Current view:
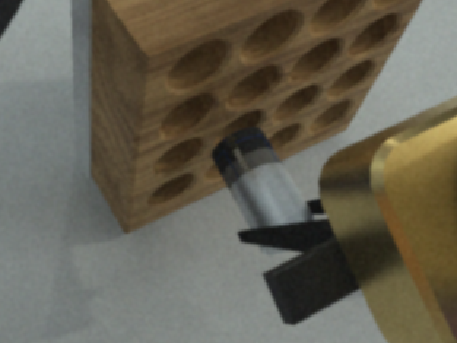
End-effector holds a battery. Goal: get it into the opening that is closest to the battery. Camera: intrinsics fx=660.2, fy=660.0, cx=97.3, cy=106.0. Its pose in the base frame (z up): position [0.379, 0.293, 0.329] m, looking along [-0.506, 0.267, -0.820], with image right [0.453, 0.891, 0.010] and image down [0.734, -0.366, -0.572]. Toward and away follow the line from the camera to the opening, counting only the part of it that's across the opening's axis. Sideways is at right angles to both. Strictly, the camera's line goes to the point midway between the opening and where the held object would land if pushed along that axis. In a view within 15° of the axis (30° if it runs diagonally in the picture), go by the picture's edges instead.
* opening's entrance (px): (240, 130)
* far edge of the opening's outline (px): (246, 138)
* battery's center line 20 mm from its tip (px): (257, 180)
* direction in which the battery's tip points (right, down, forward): [-0.34, -0.77, 0.54]

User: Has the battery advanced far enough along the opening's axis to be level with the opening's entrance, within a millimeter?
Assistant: no
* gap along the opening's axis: 8 mm
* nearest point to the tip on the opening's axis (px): (250, 143)
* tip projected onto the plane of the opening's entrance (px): (227, 130)

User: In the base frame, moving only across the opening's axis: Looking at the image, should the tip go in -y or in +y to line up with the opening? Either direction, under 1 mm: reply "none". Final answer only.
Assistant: +y

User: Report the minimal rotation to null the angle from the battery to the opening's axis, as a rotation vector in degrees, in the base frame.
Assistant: [0, 0, 7]

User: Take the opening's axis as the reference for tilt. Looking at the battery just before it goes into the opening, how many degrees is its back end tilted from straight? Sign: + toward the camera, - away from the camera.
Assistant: +4°

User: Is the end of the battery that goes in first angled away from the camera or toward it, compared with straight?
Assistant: away

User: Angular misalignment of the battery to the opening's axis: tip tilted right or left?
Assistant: right

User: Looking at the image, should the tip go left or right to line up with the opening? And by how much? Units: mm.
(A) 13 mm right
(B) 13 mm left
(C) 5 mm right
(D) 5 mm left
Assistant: C

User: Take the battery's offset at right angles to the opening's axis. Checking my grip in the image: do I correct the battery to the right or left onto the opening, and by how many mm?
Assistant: Right, 5 mm

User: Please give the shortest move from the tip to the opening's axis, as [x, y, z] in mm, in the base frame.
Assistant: [0.0, 8.7, -5.9]

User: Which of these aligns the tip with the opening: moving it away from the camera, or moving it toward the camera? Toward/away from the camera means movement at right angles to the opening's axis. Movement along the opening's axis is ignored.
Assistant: away

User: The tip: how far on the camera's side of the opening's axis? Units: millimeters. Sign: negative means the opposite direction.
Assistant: 9
